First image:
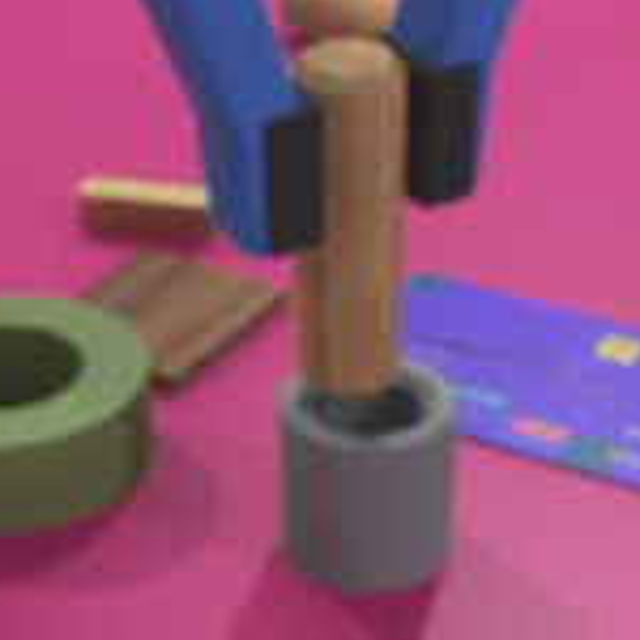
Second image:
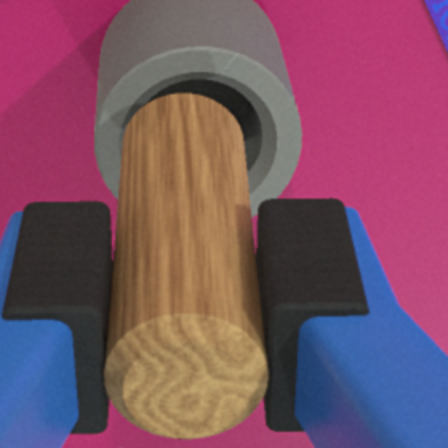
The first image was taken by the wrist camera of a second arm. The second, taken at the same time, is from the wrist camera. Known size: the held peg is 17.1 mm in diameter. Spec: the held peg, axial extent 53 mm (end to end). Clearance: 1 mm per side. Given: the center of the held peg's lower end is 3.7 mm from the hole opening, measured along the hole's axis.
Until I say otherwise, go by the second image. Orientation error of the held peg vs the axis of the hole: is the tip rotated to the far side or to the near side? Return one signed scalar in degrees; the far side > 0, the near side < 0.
-1.4
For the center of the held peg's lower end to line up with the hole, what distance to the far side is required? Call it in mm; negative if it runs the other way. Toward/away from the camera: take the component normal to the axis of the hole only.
2.7
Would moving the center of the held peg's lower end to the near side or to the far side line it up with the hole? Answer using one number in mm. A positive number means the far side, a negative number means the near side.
2.7
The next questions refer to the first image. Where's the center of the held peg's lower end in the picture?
x=348, y=376
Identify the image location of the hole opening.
x=368, y=398
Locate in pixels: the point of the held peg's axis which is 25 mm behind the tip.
x=347, y=236
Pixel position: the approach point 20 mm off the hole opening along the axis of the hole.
x=369, y=288
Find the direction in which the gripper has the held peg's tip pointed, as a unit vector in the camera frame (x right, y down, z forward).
[0.01, 0.70, 0.71]
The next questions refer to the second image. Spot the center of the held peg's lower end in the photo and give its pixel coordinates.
x=183, y=141
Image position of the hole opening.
x=198, y=144
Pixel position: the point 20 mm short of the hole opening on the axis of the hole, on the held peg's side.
x=205, y=215
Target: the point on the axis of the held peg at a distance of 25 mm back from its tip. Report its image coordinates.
x=184, y=238
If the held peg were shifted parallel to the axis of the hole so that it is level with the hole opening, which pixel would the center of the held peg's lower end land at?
x=182, y=129
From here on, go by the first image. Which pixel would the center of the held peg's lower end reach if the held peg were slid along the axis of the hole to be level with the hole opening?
x=348, y=396
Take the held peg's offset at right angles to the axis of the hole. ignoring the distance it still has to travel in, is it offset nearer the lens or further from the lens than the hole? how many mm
further from the lens, 0.9 mm
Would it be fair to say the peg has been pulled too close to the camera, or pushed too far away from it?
pushed
